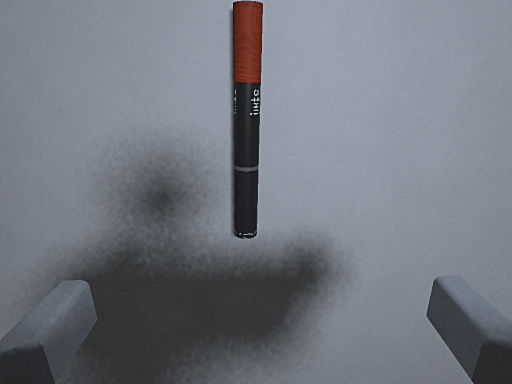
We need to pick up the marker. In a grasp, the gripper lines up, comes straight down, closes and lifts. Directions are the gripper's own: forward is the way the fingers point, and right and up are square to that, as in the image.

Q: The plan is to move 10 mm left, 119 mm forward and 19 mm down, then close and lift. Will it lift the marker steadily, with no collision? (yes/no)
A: yes

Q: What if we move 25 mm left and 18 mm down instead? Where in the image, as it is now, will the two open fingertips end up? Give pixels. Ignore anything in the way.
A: (30, 345) and (345, 342)

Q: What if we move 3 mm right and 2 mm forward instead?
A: (107, 297) and (436, 293)

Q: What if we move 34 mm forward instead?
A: (132, 246) and (388, 243)

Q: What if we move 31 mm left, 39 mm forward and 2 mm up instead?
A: (63, 237) and (311, 233)

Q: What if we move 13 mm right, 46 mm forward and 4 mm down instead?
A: (171, 239) and (404, 236)

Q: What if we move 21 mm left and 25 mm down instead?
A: (47, 361) and (355, 358)

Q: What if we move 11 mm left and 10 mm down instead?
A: (66, 327) and (391, 323)

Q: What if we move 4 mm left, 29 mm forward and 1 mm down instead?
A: (119, 256) and (383, 253)
